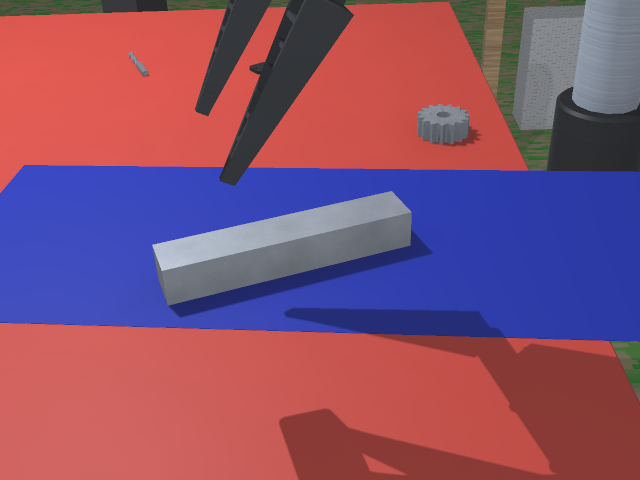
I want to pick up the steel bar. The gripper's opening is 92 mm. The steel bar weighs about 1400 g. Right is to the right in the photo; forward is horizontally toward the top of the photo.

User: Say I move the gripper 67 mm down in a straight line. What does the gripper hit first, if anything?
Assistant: Nothing
